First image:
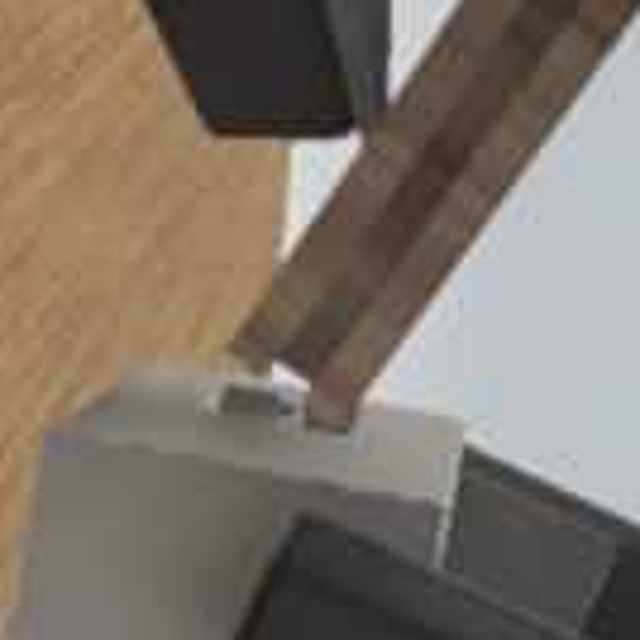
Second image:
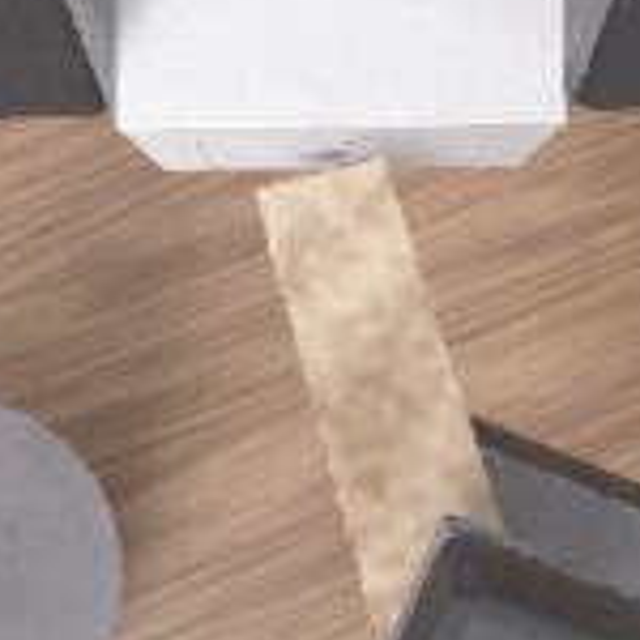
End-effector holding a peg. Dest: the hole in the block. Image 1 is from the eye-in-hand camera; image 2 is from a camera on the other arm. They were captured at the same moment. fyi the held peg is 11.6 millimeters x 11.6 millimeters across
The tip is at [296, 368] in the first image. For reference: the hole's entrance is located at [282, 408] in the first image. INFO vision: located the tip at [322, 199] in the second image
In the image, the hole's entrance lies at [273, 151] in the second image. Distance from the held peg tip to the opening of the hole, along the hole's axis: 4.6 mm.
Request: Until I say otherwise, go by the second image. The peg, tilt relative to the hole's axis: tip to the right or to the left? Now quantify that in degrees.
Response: 14° left
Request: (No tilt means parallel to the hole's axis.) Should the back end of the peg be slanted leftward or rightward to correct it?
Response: It should be slanted leftward.
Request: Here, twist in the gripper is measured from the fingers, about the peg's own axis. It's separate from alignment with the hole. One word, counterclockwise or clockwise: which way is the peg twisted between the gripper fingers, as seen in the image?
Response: clockwise
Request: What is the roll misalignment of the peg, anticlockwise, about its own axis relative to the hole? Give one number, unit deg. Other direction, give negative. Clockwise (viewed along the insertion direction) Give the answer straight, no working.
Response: 0
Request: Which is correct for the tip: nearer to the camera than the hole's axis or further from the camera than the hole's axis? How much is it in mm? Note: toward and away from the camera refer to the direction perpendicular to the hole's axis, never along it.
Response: 1.2 mm nearer
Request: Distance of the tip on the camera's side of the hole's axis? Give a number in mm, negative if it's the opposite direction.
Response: 1.2
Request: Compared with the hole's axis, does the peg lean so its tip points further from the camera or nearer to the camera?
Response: Further
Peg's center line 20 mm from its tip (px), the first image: [421, 187]
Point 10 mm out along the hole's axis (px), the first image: [302, 299]
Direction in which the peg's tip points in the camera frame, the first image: [-0.56, 0.76, 0.33]
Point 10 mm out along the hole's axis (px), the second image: [274, 259]
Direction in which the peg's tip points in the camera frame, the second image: [-0.24, -0.86, 0.45]
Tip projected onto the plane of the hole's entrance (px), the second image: [322, 149]
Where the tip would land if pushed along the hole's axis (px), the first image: [287, 419]
